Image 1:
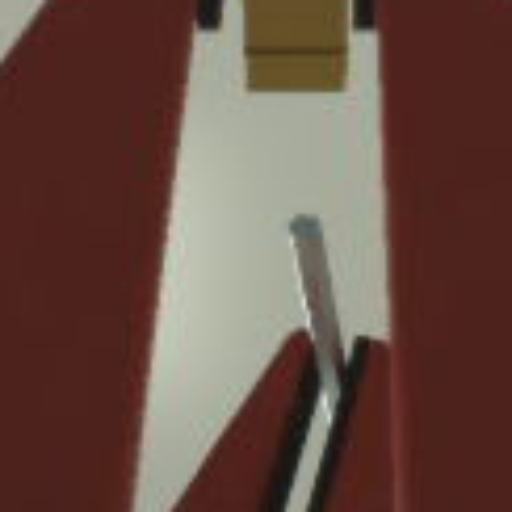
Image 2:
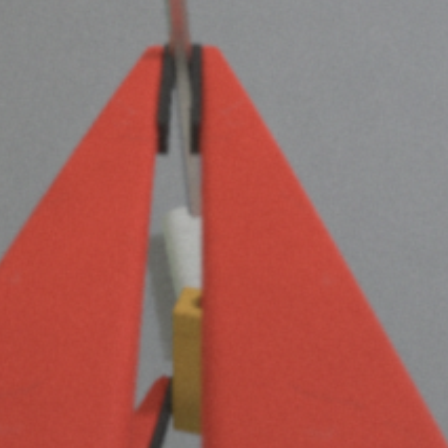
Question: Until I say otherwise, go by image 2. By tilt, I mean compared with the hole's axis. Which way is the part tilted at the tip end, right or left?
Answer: Right
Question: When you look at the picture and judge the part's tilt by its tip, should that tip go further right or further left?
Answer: The tip should go further left.
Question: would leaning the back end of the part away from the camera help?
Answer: no
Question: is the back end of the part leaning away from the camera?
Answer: yes
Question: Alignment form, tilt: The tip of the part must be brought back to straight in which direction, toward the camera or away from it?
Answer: The tip must be brought back 1.6° away from the camera.
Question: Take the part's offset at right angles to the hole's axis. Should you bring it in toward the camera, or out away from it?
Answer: Out away from it
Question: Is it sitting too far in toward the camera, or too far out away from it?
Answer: Too far in toward the camera
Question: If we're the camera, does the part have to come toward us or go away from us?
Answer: away from us
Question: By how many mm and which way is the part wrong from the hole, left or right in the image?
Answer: 1 mm left
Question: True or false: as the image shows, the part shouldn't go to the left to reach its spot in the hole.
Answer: True
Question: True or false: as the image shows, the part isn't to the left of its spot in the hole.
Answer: False
